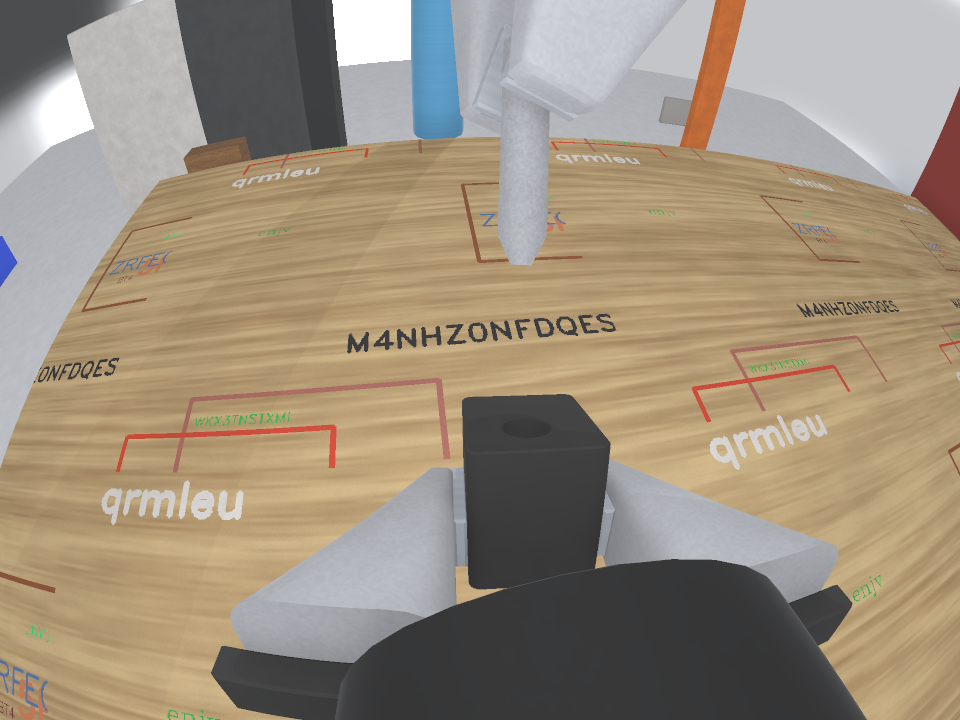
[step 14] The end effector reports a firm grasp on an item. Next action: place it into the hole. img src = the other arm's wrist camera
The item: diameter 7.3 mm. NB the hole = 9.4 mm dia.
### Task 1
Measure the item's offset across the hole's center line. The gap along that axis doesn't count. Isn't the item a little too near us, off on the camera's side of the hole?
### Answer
Yes
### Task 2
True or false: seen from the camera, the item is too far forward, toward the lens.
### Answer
True
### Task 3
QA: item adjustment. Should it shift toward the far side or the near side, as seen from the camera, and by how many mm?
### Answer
Far side, 10.2 mm
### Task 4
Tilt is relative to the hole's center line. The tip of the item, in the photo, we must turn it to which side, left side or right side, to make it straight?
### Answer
right
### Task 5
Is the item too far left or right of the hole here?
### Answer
left
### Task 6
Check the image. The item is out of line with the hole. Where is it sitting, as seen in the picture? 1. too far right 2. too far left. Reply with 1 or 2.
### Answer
2
